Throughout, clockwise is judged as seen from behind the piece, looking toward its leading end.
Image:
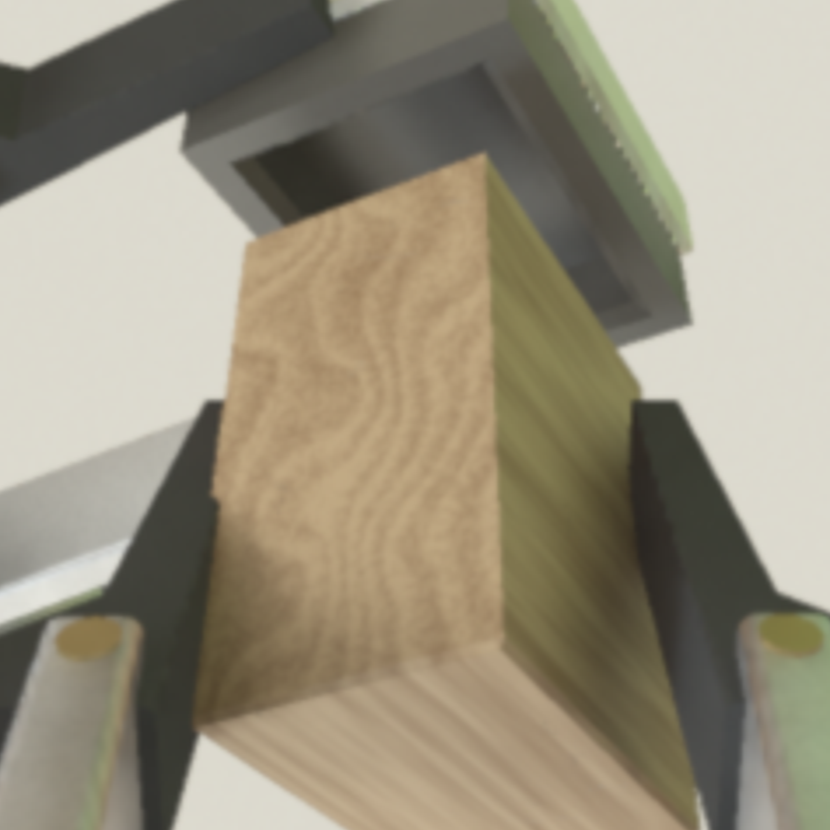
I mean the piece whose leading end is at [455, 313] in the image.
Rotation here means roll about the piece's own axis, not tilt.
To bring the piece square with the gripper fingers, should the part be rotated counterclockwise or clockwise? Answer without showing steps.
clockwise
